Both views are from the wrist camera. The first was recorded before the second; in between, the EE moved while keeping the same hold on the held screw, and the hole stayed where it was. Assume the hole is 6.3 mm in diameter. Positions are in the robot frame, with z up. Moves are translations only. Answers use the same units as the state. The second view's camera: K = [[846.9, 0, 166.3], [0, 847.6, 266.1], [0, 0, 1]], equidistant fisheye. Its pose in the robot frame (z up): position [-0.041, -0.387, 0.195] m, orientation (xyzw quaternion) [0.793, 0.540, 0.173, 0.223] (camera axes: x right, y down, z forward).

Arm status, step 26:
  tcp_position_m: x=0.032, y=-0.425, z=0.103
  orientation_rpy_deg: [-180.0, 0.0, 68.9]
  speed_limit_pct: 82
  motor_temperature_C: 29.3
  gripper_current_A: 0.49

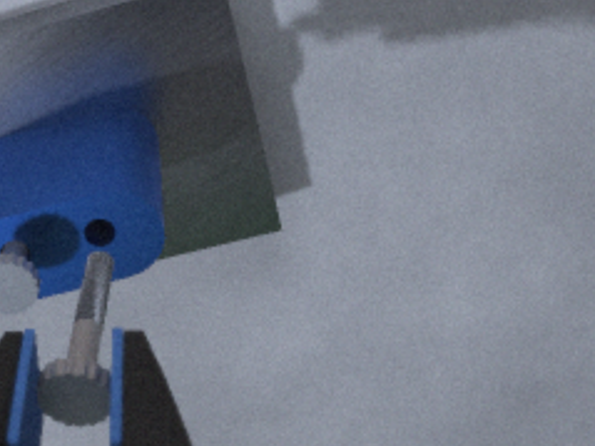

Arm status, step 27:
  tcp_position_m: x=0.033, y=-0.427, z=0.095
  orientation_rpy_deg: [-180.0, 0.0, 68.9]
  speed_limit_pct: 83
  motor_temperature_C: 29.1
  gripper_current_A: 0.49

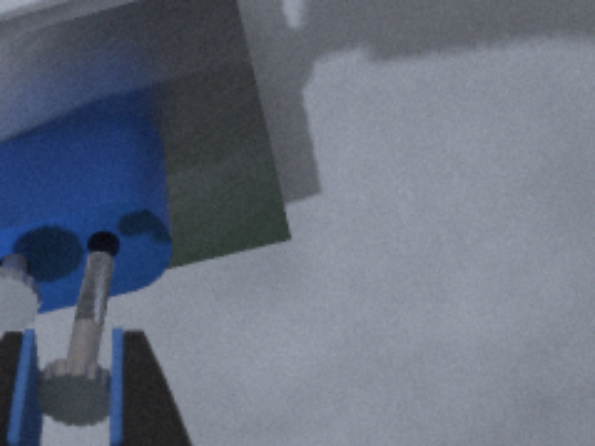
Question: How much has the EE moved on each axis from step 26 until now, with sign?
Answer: x=0.001, y=-0.002, z=-0.008
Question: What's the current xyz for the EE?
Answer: x=0.033, y=-0.427, z=0.095
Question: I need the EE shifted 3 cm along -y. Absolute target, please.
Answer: x=0.033, y=-0.457, z=0.095
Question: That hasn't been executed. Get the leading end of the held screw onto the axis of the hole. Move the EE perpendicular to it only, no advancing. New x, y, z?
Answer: x=0.035, y=-0.427, z=0.095
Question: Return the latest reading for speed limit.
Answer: 83%
